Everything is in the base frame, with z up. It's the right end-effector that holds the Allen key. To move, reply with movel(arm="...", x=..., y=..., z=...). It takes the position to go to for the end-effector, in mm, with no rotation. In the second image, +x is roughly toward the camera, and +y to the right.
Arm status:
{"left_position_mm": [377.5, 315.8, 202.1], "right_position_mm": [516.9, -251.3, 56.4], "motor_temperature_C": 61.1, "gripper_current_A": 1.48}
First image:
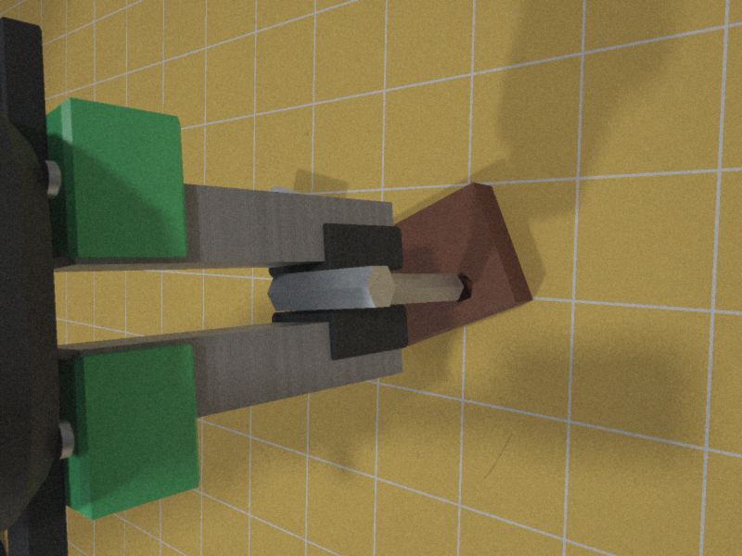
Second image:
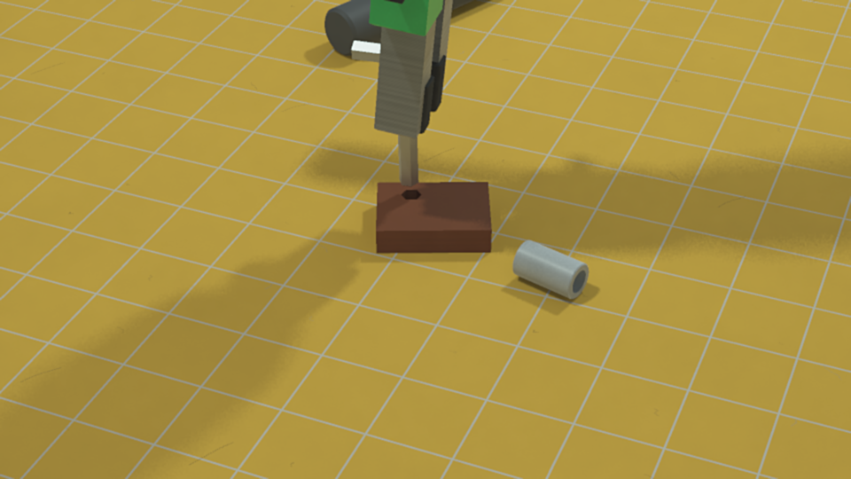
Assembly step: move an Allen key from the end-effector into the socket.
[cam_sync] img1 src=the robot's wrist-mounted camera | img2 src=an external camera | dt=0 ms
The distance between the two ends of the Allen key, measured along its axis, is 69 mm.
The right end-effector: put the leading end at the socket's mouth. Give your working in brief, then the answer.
Now at [516.9, -251.3, 56.4]
Move by [0.0, 1.0, -6.8]
x: 516.9 + 0.0 = 516.9
y: -251.3 + 1.0 = -250.3
z: 56.4 - 6.8 = 49.6
Final answer: movel(arm="right", x=516.9, y=-250.3, z=49.6)
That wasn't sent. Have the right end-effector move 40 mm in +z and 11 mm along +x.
movel(arm="right", x=527.9, y=-251.3, z=96.4)
